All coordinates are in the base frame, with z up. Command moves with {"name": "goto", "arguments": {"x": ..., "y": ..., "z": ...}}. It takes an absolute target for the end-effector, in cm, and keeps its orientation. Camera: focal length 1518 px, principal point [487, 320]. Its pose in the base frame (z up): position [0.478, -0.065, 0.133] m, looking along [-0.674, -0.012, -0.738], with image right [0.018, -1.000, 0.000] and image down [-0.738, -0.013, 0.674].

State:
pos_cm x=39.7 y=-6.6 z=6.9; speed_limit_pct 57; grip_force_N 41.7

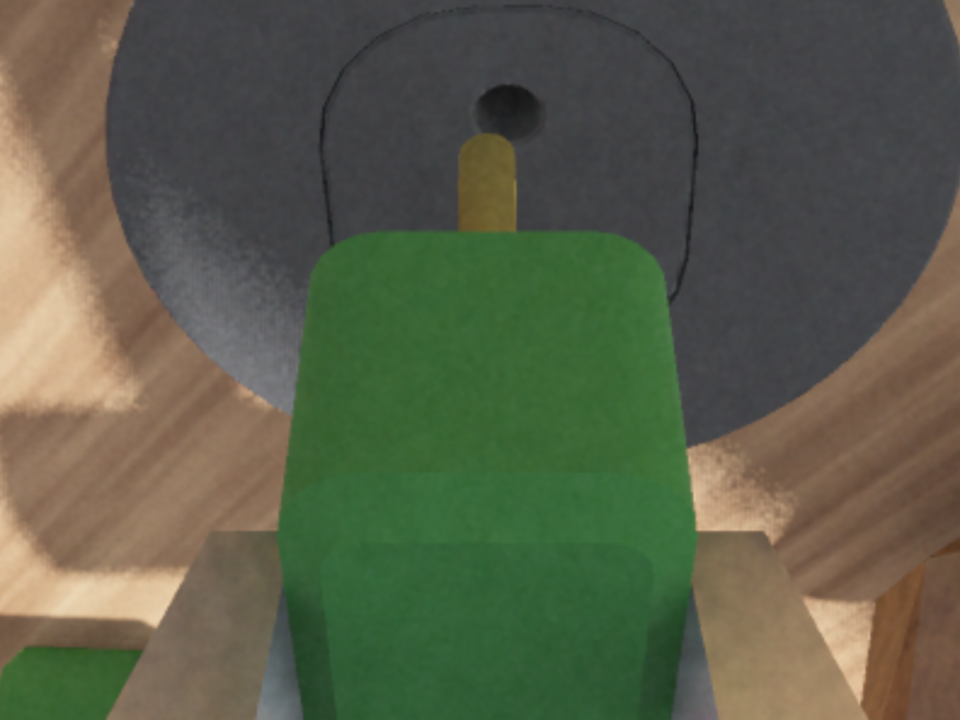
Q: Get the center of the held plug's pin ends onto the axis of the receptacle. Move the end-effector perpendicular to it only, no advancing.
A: {"name": "goto", "arguments": {"x": 39.6, "y": -6.8, "z": 6.9}}
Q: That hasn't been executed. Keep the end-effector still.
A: {"name": "goto", "arguments": {"x": 39.7, "y": -6.6, "z": 6.9}}
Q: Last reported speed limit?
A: 57%
